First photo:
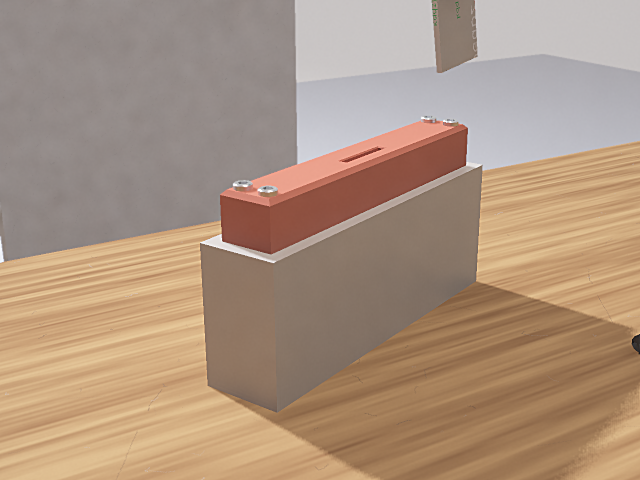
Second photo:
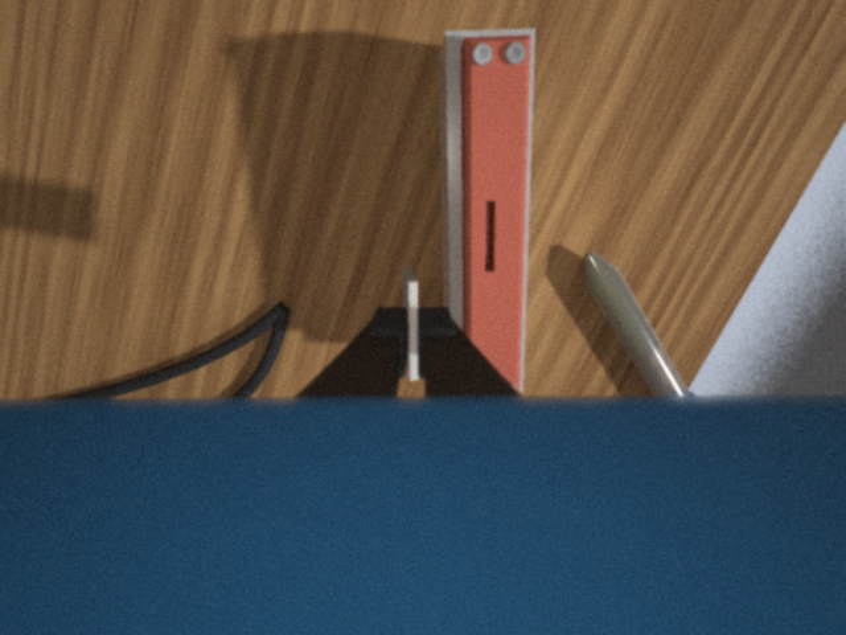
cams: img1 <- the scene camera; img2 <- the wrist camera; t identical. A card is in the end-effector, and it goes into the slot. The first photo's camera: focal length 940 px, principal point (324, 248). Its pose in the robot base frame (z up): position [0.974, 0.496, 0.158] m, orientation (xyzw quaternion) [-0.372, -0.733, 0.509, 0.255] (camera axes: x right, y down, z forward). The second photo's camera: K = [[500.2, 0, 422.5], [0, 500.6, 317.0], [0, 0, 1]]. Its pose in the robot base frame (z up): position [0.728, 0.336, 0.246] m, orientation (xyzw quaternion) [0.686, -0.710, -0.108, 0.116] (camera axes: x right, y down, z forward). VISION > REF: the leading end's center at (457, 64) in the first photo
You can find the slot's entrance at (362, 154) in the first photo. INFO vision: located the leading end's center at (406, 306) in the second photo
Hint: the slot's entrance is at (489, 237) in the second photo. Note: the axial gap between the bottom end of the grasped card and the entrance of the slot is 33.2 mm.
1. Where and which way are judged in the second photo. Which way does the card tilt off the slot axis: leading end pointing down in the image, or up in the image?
down
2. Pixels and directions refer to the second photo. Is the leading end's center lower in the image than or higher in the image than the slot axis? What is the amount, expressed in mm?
15 mm lower
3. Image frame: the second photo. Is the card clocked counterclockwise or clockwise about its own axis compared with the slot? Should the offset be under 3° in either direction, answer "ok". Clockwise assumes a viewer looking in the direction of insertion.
ok
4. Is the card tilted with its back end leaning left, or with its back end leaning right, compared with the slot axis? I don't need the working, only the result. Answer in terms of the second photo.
right
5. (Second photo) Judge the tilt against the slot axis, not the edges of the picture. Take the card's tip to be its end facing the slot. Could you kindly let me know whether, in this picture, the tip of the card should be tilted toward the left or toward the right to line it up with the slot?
The tip should be tilted toward the right.
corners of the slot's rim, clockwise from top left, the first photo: (339, 160), (378, 146), (384, 147), (346, 162)
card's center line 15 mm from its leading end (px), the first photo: (455, 20)
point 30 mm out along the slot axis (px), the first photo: (363, 71)
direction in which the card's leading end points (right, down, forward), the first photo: [0.12, 0.92, 0.38]
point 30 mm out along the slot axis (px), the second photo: (504, 253)
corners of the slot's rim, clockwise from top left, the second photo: (486, 201), (494, 200), (493, 271), (485, 271)
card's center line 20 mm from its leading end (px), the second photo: (410, 321)
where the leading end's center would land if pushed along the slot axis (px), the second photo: (407, 279)
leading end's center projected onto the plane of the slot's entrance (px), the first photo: (453, 158)
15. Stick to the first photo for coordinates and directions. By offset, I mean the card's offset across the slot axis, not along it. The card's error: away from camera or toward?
Toward the camera.
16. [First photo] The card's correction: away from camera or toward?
Away from the camera.
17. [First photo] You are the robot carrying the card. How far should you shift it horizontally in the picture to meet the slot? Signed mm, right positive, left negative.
-33 mm
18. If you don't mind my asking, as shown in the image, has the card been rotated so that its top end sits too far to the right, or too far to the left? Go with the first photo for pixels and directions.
Its top end sits 6° too far to the left.
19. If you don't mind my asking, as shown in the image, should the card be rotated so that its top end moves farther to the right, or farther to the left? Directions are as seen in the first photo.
Its top end should move 6° farther to the right.
